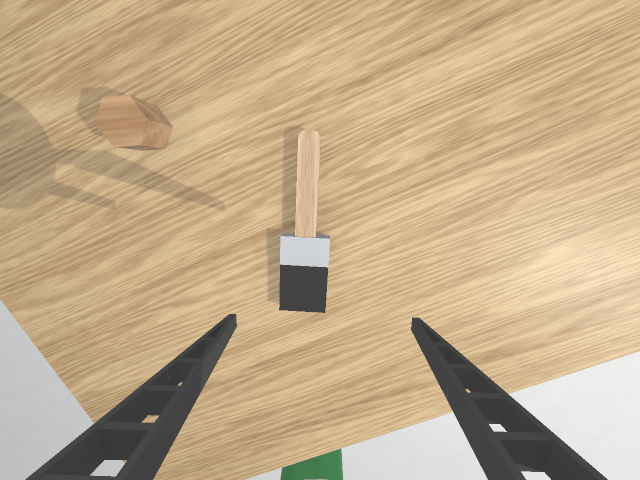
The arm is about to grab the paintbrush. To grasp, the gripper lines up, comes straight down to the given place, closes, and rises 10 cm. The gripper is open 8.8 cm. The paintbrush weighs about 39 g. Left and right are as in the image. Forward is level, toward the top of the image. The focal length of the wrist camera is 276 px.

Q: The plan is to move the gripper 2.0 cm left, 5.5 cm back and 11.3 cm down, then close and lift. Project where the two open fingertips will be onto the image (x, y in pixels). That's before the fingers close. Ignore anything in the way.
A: [257, 310] and [349, 312]

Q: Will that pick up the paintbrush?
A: No.

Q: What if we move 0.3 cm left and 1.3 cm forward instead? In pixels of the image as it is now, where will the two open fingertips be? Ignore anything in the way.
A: [228, 296] and [407, 299]

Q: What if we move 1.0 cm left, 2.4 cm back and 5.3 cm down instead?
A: [248, 312] and [372, 314]

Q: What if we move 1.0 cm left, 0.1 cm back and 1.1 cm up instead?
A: [208, 333] and [397, 337]

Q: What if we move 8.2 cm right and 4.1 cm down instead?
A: [383, 288] and [521, 290]

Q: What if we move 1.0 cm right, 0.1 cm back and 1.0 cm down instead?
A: [261, 312] and [425, 315]

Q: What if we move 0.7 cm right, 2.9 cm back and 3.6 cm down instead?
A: [267, 331] and [402, 334]

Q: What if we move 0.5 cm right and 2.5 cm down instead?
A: [258, 298] and [407, 301]

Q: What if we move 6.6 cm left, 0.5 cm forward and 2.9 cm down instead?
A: [143, 286] and [287, 288]
